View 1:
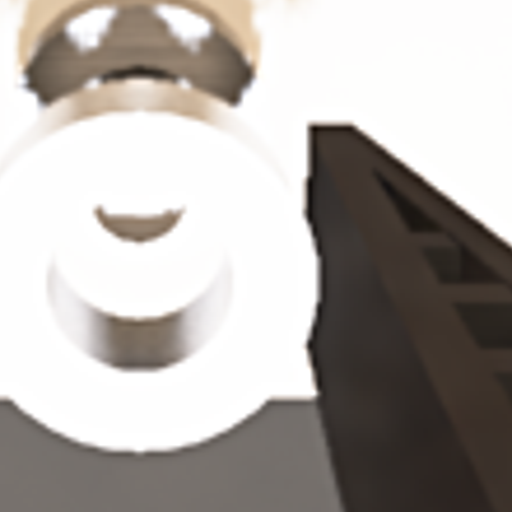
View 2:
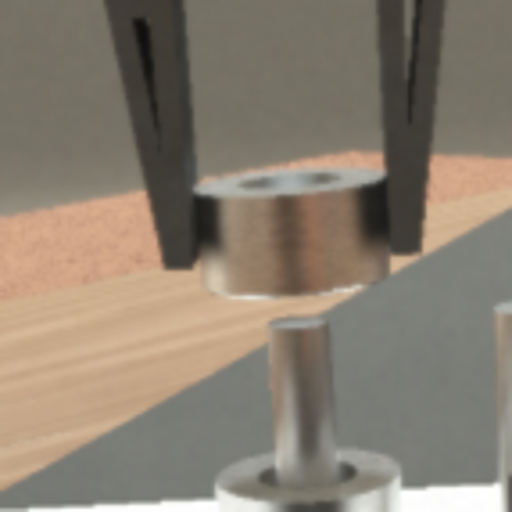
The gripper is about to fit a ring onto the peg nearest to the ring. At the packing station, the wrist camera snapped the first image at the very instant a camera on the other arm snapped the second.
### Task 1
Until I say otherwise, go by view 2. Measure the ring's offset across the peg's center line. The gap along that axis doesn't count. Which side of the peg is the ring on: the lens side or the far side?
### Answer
the far side
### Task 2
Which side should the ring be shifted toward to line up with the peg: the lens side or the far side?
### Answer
the lens side
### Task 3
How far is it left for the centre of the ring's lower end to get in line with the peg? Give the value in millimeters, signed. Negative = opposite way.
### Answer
0.0
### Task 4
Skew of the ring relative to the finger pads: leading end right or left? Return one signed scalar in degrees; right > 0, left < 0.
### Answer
0
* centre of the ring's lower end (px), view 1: [139, 233]
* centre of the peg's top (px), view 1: [139, 197]
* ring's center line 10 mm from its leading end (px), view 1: [139, 280]
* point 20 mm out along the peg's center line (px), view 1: [139, 290]
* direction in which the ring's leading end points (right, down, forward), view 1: [0.00, -0.24, 0.97]
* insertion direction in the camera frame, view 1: [0.00, -0.24, 0.97]
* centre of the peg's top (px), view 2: [298, 321]
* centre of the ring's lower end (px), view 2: [295, 279]
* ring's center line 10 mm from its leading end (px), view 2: [289, 189]
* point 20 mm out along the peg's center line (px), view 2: [286, 140]
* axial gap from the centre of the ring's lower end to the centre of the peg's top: 4.5 mm
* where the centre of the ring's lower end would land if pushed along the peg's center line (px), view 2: [298, 319]
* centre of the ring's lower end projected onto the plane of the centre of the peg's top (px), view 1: [139, 214]
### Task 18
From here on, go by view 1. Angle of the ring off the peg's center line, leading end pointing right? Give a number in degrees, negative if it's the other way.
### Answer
0
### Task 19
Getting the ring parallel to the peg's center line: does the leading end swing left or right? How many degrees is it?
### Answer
0°
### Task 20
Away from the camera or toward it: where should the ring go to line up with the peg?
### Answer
Toward it
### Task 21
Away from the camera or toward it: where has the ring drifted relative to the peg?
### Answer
Away from it
